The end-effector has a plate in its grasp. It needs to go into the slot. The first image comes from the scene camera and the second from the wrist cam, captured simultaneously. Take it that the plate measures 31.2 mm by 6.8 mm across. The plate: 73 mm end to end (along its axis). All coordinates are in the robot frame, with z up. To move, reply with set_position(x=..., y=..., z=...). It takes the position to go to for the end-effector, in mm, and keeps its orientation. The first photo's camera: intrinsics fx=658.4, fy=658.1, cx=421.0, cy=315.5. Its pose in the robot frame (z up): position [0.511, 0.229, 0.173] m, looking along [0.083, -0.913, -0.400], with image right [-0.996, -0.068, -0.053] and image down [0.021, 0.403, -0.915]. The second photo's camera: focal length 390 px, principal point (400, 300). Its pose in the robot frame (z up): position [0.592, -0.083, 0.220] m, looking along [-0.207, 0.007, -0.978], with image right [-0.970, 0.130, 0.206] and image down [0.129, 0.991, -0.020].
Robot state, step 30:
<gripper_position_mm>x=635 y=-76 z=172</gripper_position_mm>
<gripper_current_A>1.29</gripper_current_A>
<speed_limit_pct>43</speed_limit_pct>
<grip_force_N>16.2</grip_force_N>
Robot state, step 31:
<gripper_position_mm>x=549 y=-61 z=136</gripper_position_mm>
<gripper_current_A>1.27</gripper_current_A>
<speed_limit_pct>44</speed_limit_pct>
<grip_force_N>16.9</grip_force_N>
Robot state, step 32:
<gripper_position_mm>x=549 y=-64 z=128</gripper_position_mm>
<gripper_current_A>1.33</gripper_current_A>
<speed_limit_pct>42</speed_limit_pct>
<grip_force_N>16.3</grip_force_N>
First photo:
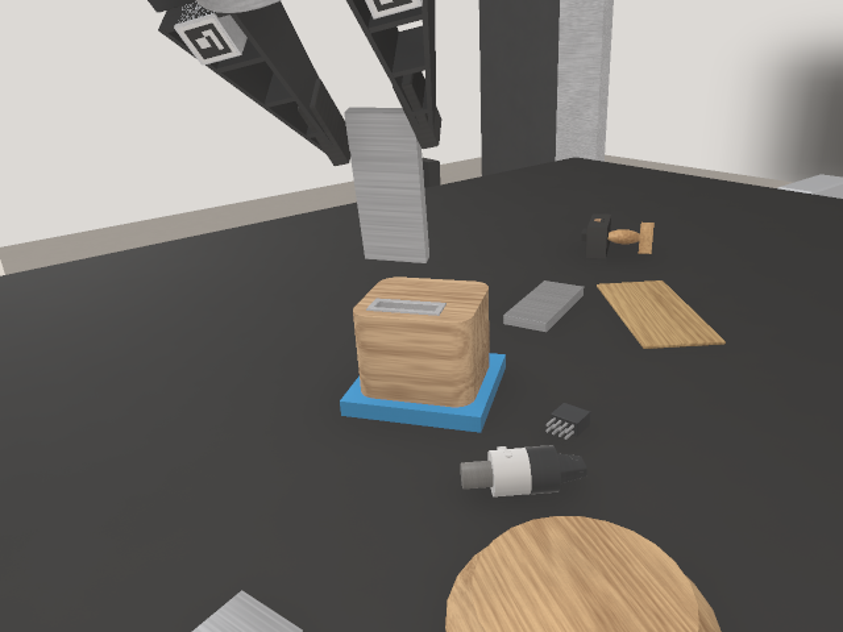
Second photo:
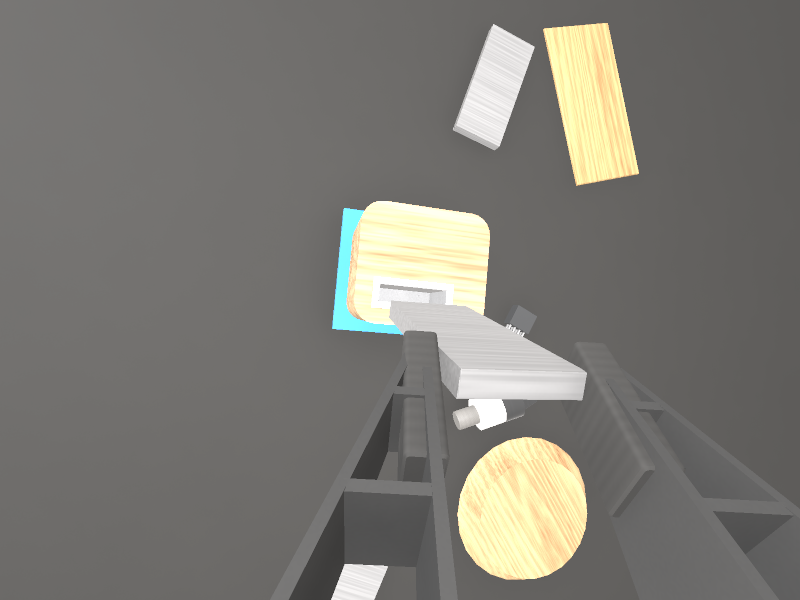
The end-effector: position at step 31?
x=549 y=-61 z=136

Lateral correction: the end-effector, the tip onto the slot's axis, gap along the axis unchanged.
set_position(x=547, y=-71, z=128)

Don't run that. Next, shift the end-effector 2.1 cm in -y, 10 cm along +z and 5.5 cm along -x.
set_position(x=494, y=-85, z=228)
